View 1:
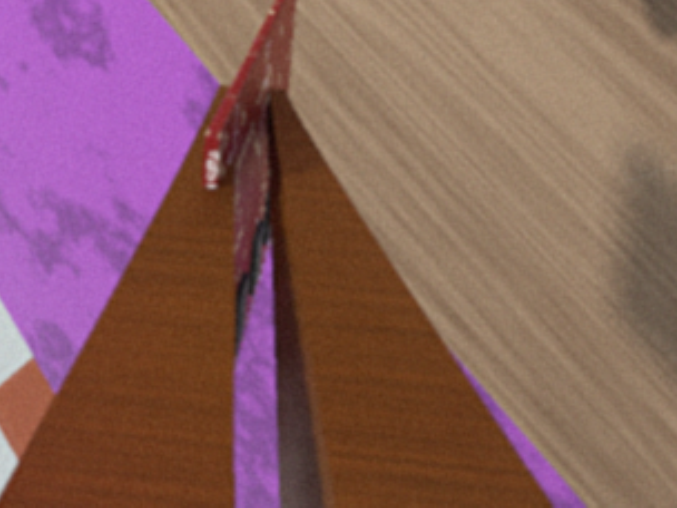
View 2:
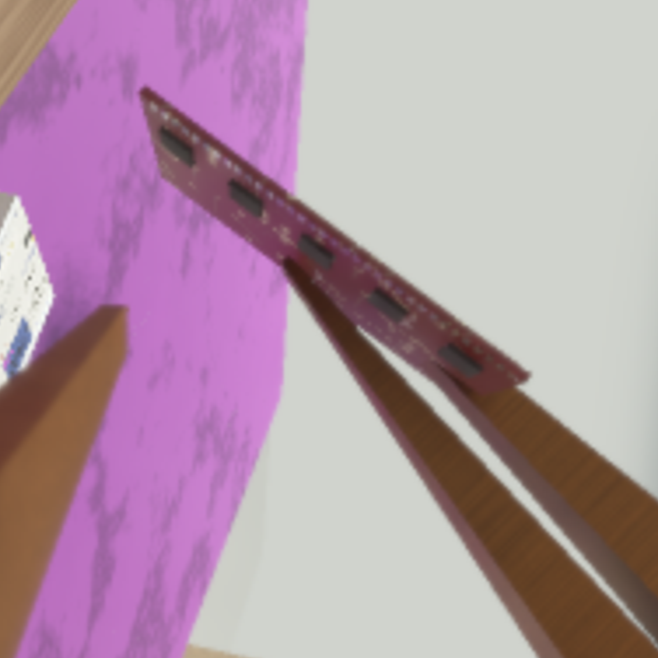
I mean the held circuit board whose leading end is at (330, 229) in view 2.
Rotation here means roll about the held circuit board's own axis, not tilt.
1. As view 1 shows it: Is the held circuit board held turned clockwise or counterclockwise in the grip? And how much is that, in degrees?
11° clockwise
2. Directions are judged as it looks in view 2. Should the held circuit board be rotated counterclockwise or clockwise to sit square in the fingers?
clockwise
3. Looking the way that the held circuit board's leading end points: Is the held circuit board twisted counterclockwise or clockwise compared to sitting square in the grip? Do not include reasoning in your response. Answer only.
clockwise
